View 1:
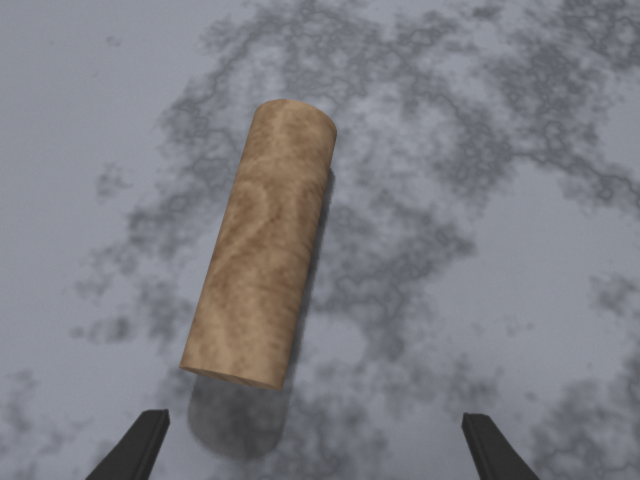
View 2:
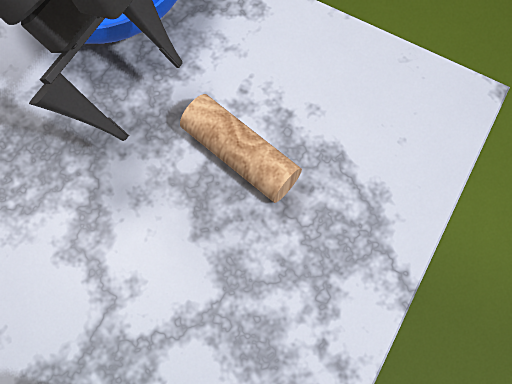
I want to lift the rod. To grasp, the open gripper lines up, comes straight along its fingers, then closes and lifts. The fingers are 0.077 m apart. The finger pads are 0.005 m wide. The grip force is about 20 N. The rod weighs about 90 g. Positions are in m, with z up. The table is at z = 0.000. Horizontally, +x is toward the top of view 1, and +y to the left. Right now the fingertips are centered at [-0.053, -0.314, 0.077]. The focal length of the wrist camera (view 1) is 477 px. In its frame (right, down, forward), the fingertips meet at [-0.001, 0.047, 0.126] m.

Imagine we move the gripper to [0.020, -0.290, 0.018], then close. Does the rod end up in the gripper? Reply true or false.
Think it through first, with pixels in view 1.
Open fingertips: [171, 240] and [348, 242]
Their height above the table: 0.018 m
Way in: clear.
The fingers overlap it by 0.034 m from their tips.
Width at the pads: 0.041 m
Once gripped, the pads press on it about 10° from head-on.
Weight: about 90 g
Center of mass: [266, 239]
The pads can hold that.
Answer: true

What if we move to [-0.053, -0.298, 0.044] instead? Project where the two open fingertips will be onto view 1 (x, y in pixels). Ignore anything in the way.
[148, 418] and [384, 421]

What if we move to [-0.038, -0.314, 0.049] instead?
[199, 368] and [432, 371]
